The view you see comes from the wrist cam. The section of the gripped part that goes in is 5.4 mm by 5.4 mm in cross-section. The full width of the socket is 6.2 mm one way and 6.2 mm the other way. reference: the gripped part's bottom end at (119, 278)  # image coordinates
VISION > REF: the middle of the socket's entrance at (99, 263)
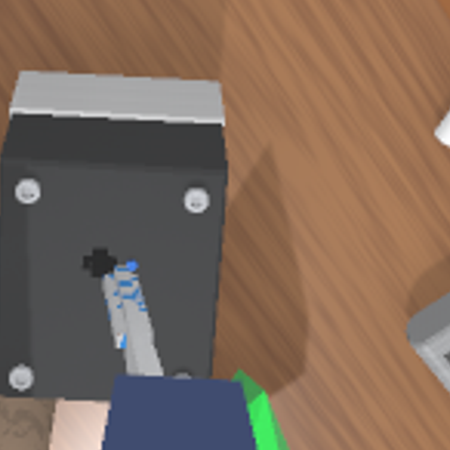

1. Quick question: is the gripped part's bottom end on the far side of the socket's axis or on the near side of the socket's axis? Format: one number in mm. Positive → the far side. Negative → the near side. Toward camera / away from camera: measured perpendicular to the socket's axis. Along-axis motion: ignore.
-7.8
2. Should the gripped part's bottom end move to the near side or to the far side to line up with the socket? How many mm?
far side, 7.8 mm
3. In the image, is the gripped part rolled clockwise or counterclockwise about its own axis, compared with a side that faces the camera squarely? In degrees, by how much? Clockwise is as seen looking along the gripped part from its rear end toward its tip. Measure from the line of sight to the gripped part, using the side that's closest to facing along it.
Can't tell exactly from this view: somewhere between 33 degrees clockwise and 5 degrees clockwise. A closer look or another angle would help.
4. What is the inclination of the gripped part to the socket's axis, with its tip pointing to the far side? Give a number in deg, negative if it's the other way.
9
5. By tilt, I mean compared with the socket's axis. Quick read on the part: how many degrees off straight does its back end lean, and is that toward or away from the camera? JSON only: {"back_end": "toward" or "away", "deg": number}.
{"back_end": "toward", "deg": 9}
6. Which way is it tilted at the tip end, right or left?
left
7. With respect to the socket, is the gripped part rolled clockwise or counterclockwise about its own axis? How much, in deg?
Hard to tell from this view: probably between 21 degrees clockwise and 7 degrees counterclockwise. I'd look again from closer, or from another side.
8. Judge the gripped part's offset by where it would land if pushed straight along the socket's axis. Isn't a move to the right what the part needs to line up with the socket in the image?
No
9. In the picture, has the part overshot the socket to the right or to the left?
It has overshot to the right.
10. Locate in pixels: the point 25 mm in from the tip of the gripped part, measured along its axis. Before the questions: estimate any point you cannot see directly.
(140, 362)
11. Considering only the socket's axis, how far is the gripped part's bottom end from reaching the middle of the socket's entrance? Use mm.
15.1 mm
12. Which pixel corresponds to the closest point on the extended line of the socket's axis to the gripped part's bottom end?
(95, 317)
